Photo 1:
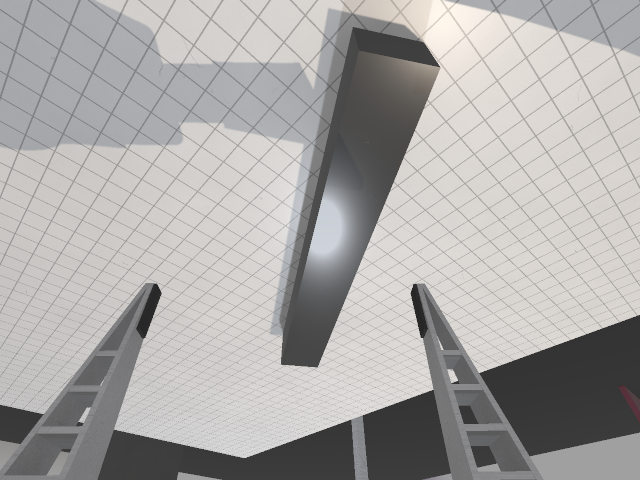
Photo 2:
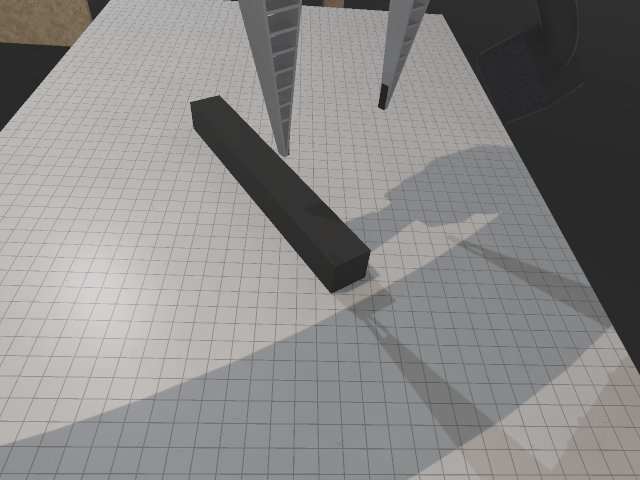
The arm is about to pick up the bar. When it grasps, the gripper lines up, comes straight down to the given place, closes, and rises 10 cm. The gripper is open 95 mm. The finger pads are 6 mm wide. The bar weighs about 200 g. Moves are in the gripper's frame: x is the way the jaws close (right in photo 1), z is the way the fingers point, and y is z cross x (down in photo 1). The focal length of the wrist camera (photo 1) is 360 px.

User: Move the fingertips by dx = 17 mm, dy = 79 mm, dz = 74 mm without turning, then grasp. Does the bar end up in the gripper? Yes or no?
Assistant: Yes
